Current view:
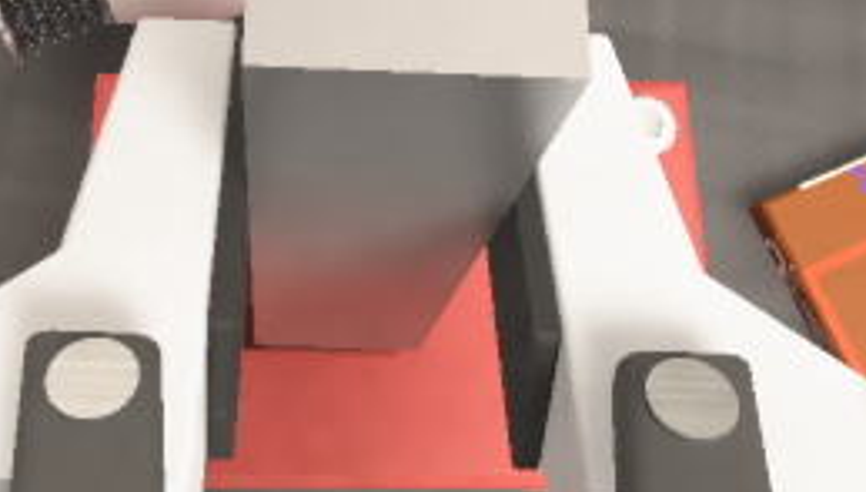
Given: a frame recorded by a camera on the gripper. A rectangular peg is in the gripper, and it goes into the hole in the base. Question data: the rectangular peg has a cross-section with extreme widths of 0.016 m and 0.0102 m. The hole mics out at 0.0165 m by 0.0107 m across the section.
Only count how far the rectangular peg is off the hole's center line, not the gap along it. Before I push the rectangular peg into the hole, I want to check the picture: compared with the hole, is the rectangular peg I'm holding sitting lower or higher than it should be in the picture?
lower

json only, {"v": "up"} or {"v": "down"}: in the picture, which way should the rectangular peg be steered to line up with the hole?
{"v": "up"}

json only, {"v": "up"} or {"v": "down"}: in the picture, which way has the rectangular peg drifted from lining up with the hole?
{"v": "down"}

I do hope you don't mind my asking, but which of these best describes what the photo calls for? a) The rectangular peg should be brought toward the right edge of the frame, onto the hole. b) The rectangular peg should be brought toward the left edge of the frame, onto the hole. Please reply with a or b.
b

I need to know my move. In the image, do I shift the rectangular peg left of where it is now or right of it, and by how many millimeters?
Left of it, 2 mm

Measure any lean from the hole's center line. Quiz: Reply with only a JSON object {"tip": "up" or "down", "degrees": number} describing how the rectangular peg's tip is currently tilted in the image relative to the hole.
{"tip": "down", "degrees": 2.7}

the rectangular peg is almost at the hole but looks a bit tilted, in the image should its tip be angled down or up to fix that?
its tip should be angled up.

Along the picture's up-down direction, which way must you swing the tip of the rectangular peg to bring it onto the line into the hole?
Upward
